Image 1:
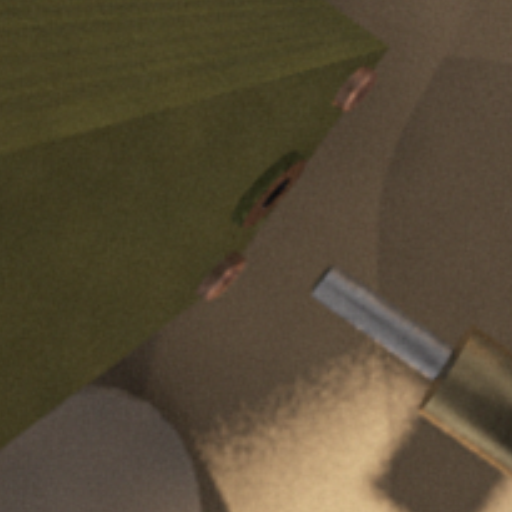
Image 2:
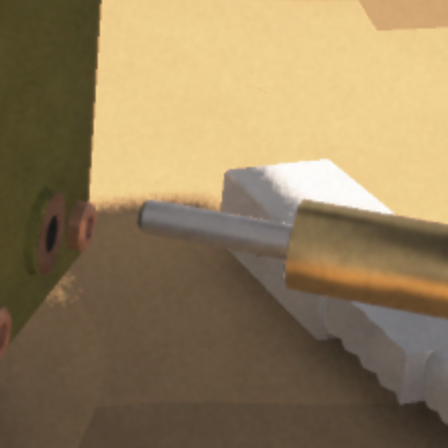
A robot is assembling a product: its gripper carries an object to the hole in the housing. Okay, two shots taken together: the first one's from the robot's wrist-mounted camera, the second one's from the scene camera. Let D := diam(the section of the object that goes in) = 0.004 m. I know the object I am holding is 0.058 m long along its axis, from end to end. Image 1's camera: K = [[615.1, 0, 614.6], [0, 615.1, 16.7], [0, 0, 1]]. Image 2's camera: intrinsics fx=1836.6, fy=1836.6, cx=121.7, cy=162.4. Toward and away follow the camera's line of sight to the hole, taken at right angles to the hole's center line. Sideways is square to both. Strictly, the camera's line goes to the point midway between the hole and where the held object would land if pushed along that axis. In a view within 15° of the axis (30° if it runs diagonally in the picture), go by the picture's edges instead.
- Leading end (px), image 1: (320, 277)
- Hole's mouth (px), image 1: (276, 192)
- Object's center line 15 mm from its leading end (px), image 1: (425, 351)
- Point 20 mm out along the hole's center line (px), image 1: (407, 286)
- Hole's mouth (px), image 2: (51, 233)
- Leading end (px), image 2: (141, 215)
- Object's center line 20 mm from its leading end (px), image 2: (313, 247)
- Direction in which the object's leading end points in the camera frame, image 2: [-0.95, -0.17, 0.25]
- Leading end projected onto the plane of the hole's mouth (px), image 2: (48, 198)
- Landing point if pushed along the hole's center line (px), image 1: (241, 221)
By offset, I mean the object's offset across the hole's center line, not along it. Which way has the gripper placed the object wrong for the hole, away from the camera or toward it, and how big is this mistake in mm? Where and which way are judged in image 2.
Toward the camera, 4.0 mm.
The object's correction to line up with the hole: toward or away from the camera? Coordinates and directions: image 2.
Away
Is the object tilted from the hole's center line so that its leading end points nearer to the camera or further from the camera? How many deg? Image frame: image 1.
0°
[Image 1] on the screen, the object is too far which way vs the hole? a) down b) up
a
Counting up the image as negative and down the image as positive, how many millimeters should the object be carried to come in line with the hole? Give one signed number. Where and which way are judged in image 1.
-4.5 mm
